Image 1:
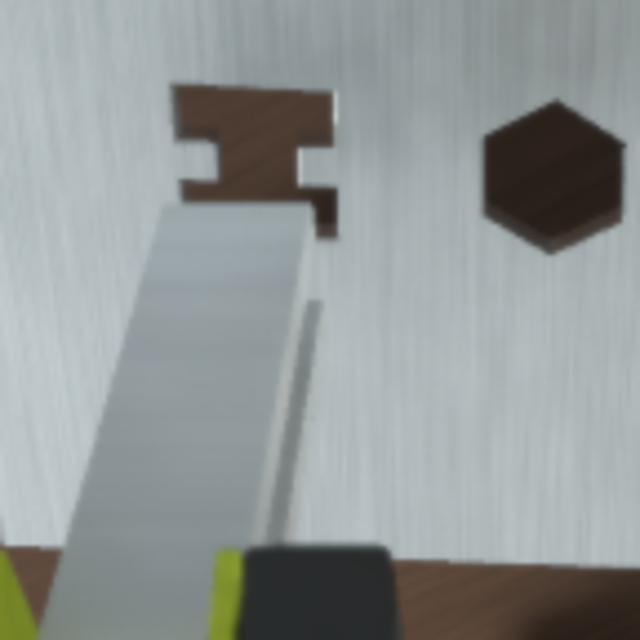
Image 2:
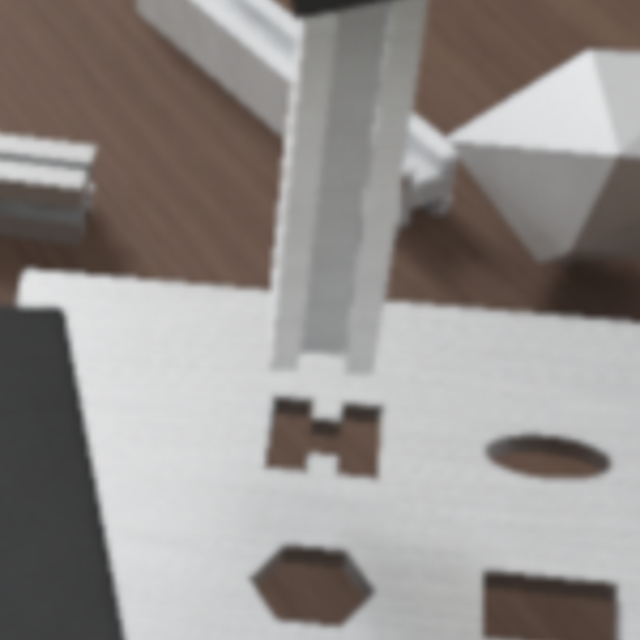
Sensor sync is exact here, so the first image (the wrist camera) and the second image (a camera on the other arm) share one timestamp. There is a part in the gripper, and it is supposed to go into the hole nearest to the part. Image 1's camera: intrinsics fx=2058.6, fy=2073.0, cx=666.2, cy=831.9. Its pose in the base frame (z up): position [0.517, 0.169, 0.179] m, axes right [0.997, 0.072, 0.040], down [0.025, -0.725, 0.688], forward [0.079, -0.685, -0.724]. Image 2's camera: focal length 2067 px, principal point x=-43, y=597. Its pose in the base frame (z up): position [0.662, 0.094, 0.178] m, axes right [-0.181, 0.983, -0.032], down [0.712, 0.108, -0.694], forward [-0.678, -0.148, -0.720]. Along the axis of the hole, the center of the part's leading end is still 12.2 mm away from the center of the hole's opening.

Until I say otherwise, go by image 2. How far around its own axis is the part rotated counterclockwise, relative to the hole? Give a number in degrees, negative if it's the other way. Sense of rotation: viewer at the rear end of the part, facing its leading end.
3.6
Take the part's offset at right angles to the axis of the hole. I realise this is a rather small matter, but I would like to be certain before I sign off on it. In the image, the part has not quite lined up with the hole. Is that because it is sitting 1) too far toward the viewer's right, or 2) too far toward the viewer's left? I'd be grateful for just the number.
2
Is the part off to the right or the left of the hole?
It's off to the left.
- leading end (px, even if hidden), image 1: x=247, y=267
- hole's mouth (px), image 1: x=257, y=165
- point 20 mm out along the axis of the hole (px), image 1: x=226, y=302
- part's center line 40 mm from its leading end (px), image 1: x=171, y=620
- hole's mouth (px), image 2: x=325, y=435
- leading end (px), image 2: x=320, y=345
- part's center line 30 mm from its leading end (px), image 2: x=352, y=82
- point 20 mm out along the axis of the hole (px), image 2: x=345, y=280
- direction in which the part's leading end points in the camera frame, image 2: [0.03, 0.69, 0.72]
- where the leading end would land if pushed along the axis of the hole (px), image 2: x=309, y=437
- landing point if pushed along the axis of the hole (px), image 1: x=265, y=186
